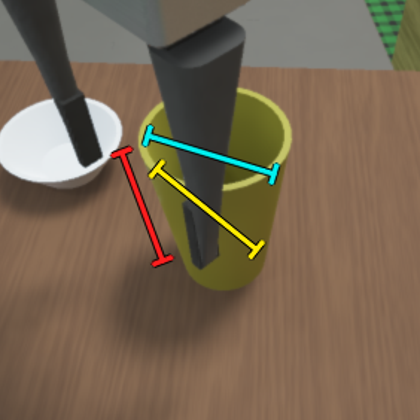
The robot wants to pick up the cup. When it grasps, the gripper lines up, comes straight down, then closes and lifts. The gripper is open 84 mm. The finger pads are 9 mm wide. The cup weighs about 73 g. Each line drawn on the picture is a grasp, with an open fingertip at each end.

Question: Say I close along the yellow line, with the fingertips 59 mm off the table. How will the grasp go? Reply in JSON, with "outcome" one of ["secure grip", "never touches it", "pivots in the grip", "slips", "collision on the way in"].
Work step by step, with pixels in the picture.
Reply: Open fingertips: [156, 169] and [256, 249]
Way in: clear.
The fingers overlap it by 46 mm from their tips.
Width at the pads: 72 mm
Once gripped, the pads press on it about 10° from head-on.
Weight: about 73 g
Center of mass: [221, 205], 12 mm horizontally from the middle of where it's gripped
The pads can hold that.
Answer: {"outcome": "secure grip"}
